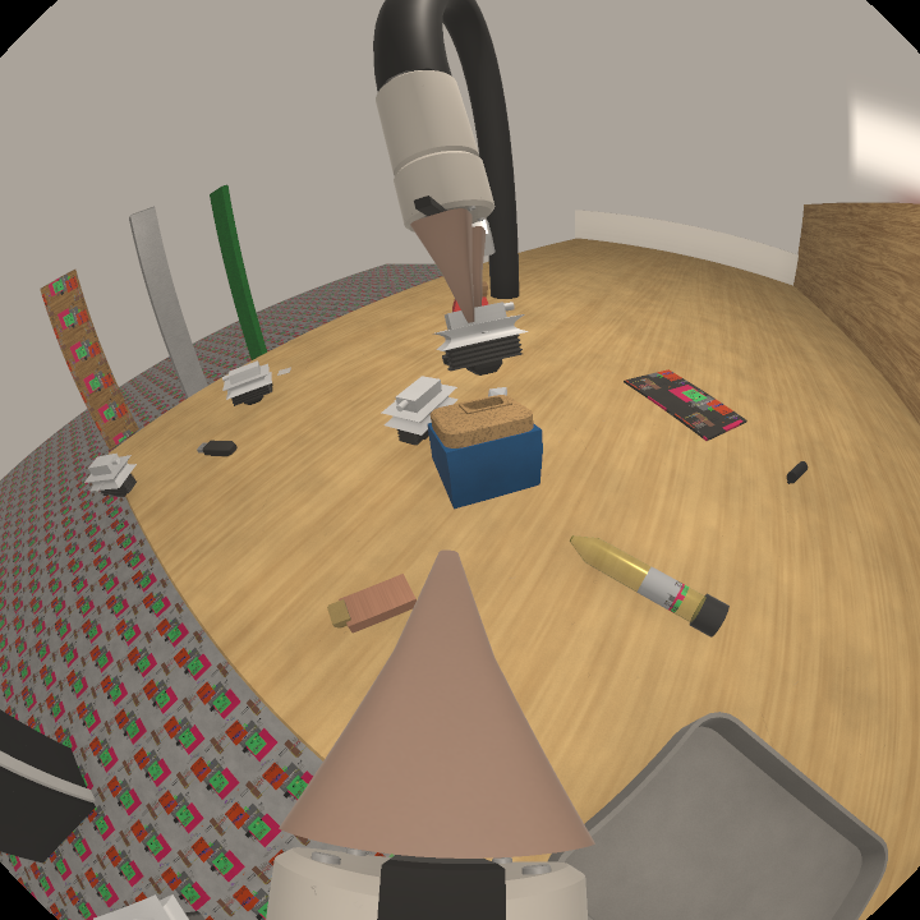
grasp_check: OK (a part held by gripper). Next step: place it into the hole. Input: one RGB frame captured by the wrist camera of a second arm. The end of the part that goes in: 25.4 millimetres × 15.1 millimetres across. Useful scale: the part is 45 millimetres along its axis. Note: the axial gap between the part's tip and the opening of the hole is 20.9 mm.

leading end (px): [487, 373]
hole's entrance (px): [484, 403]
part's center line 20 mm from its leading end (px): [481, 344]
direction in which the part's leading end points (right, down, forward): [0.22, 0.91, 0.34]
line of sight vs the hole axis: 72°
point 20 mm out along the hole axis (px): [481, 375]
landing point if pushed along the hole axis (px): [491, 401]
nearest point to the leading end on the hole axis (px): [481, 374]
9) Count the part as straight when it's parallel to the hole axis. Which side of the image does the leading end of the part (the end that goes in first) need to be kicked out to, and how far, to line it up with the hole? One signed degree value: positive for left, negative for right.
5°
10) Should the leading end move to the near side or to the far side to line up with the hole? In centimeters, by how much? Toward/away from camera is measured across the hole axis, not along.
Hard to tell from this view: probably between 0.40 cm to the near side and 0.80 cm to the far side. A closer look or another angle would help.
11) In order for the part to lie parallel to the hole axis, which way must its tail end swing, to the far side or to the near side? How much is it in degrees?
6° to the near side
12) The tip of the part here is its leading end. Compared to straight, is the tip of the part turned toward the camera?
Yes
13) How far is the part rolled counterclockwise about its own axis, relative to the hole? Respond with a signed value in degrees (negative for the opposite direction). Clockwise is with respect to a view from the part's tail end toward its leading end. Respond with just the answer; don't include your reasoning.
-5
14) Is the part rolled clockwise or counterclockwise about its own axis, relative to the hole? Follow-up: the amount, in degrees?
5° clockwise
